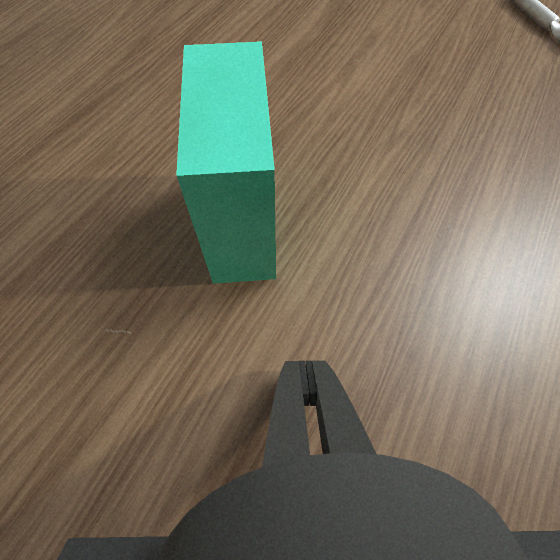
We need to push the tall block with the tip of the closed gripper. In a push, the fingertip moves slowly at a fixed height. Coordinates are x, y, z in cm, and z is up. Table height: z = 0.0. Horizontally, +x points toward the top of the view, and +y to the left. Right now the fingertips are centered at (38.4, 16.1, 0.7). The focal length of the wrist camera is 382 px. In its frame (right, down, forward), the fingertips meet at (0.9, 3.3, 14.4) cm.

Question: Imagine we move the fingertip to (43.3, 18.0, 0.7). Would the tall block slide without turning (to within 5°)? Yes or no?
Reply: Yes
